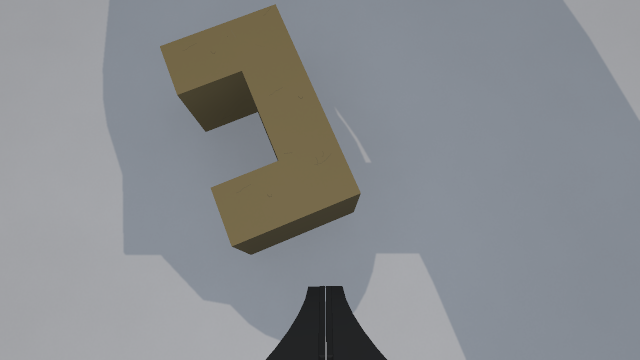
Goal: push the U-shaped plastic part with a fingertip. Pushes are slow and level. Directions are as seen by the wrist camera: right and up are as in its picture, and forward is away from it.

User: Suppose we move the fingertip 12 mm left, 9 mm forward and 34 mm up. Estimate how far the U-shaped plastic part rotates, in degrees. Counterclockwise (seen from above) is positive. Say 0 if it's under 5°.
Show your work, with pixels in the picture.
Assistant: The push goes from (325, 291) to (289, 188).
In the picture, it goes mostly up.
The center of mass is at (271, 131).
The push's line passes through the center of mass.
Pushing up, through the center of mass, slides it with almost no turn.
Answer: 0
